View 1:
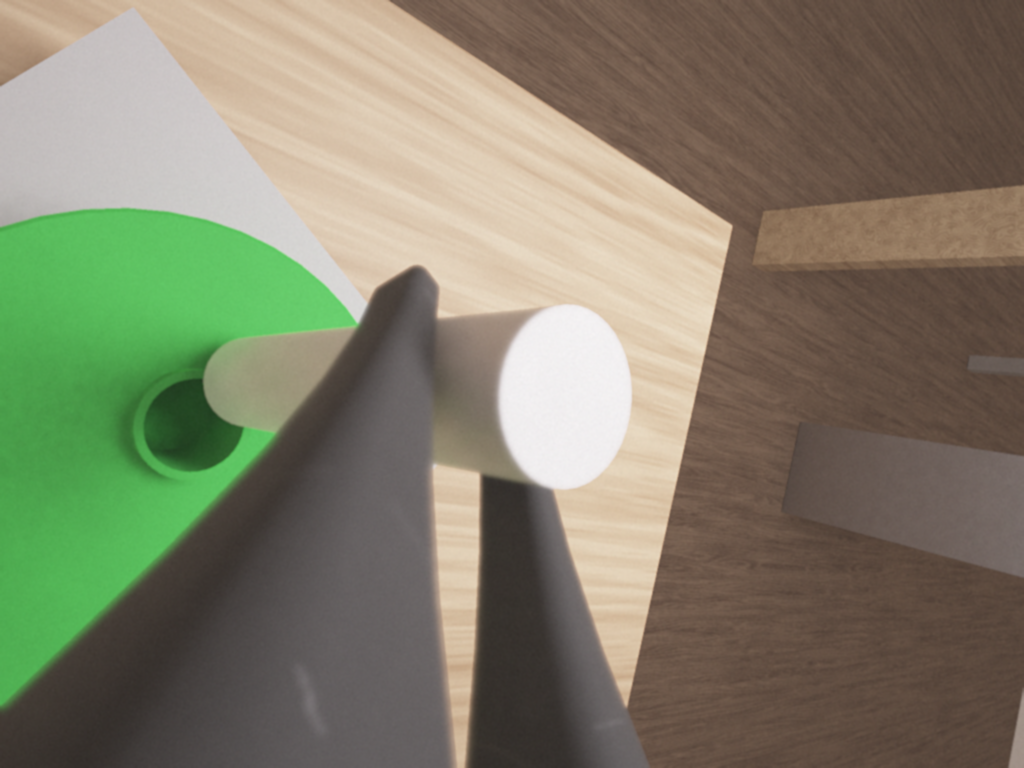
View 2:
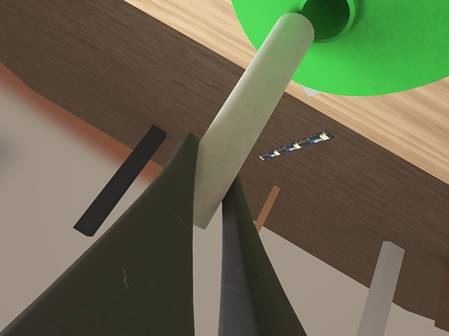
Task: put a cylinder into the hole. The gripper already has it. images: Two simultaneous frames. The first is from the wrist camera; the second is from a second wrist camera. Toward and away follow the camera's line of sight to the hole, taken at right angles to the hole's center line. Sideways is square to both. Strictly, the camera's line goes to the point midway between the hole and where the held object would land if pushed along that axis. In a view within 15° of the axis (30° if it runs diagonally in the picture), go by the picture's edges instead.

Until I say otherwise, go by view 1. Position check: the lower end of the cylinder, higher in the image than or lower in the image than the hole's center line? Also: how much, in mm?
Higher, 13.4 mm

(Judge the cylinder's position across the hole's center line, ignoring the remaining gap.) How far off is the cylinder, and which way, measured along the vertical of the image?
13.4 mm toward the top

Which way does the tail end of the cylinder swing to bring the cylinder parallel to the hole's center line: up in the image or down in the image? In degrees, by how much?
Down, 5°

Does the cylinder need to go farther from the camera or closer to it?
Closer to the camera, by 5.6 mm.

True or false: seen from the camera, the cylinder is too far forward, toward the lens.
False
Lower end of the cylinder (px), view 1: [250, 382]
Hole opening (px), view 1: [195, 425]
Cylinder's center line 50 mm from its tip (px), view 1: [354, 386]
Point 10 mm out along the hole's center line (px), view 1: [208, 433]
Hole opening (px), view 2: [324, 17]
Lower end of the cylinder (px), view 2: [293, 33]
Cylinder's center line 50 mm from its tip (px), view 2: [245, 113]
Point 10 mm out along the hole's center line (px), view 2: [315, 31]
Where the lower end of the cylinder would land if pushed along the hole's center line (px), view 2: [295, 31]
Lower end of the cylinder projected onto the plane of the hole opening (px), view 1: [247, 381]
